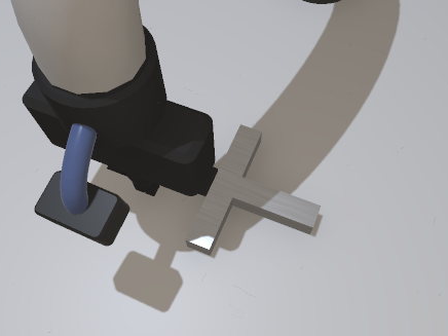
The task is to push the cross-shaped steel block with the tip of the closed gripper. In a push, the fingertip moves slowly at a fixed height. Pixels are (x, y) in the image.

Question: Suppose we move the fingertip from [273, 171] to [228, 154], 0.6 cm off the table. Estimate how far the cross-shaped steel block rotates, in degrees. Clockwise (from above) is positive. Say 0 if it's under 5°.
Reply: -22

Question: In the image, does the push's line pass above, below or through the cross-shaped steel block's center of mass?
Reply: Above it

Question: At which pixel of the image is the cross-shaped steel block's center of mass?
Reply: [226, 187]

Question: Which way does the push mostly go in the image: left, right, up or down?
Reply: left
